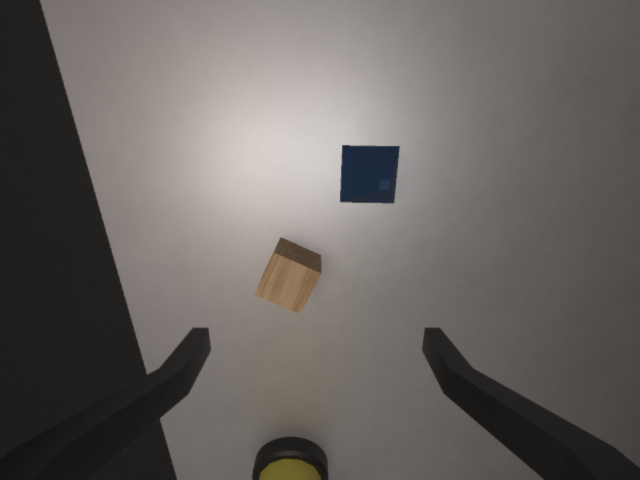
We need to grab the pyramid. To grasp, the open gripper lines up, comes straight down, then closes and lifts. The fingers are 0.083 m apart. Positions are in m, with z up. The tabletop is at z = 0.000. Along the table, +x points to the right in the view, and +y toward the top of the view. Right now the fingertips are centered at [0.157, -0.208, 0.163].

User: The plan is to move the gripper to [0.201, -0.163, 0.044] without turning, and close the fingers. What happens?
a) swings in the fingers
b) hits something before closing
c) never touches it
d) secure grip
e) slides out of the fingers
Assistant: d

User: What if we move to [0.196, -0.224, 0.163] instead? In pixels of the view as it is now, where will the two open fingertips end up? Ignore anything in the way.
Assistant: [310, 371] and [513, 371]

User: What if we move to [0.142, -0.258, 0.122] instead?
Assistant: [218, 367] and [362, 367]
